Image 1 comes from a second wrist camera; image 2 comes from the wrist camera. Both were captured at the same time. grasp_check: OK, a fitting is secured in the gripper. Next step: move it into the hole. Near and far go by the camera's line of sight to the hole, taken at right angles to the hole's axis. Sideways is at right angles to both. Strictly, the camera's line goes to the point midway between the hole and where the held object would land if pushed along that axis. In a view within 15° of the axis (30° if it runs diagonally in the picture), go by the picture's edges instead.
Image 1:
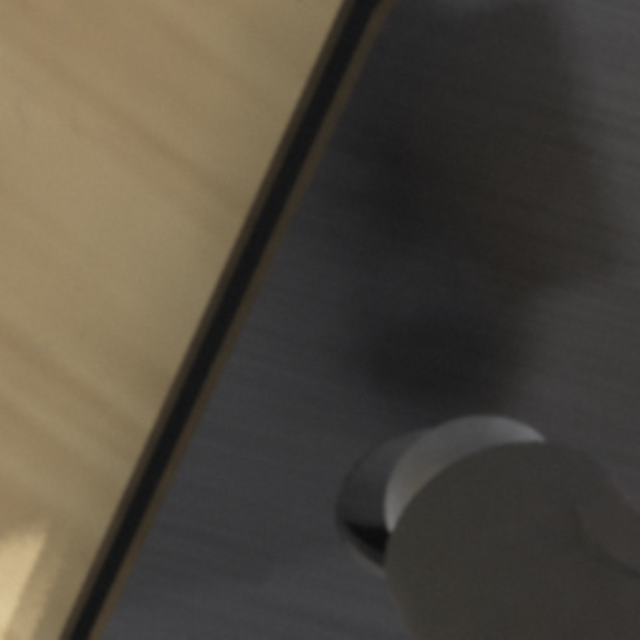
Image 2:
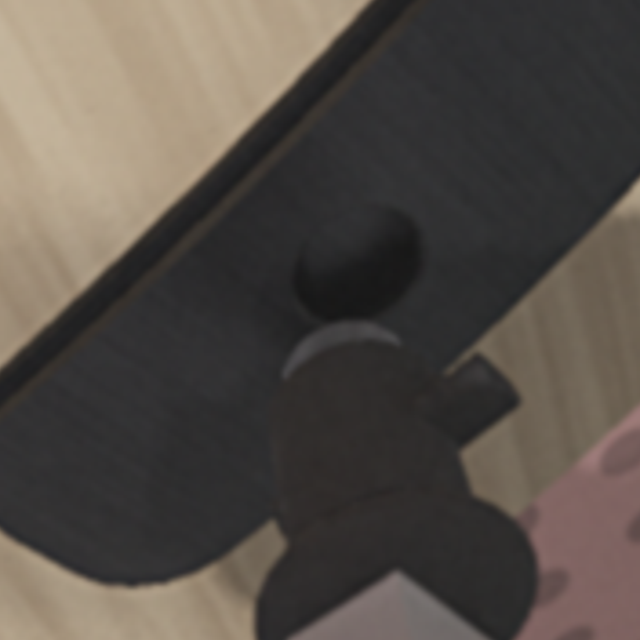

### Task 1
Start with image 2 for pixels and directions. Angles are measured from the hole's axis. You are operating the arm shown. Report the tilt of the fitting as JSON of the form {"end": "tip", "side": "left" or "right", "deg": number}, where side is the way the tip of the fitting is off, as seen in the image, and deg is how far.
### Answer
{"end": "tip", "side": "right", "deg": 7.6}
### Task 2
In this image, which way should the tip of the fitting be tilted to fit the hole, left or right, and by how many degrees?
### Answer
Left, 7.6 degrees
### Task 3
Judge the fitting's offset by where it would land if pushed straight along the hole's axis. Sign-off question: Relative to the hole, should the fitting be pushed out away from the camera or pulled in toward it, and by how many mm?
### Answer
In toward the camera, 5 mm
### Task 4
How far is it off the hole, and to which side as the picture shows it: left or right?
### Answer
6 mm to the left
